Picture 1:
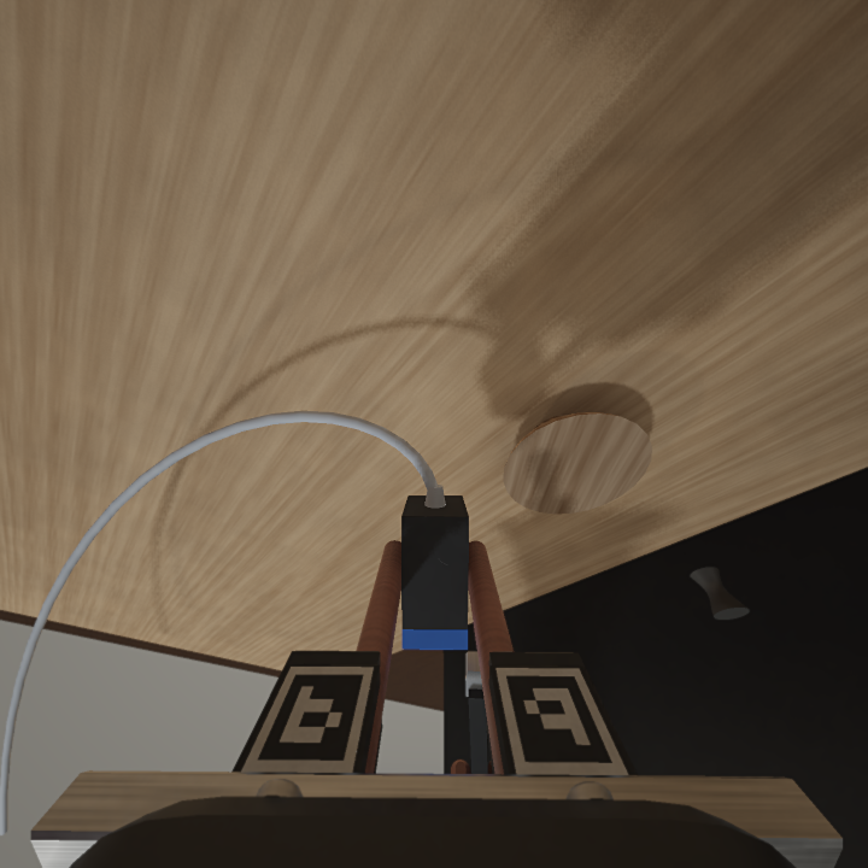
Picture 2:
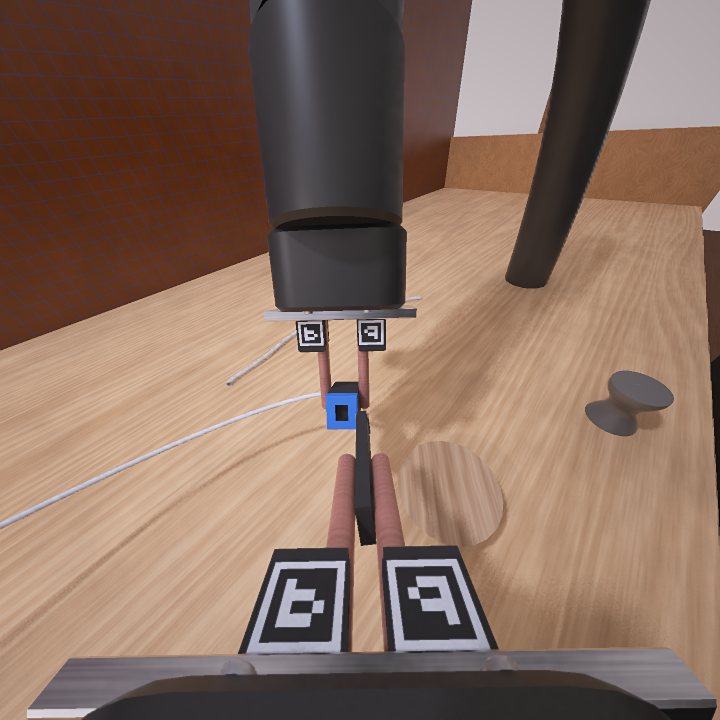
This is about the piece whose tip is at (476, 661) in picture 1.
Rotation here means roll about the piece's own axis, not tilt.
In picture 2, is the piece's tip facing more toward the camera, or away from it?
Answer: away
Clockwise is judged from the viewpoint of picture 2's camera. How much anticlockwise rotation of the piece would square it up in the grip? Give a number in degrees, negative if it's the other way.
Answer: -6
